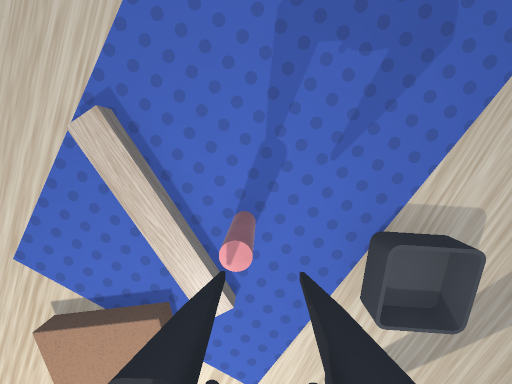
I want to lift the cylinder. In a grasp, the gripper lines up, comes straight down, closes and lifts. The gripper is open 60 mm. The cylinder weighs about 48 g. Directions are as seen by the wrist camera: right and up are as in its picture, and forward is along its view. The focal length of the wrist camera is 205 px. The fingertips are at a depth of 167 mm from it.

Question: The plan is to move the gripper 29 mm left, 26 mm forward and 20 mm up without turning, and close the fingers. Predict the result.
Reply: It's held firmly, and lifts cleanly.

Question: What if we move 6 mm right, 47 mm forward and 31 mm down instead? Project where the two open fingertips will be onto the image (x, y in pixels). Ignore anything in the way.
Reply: (238, 286) and (295, 286)

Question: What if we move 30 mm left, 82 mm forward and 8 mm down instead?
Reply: (211, 253) and (260, 254)
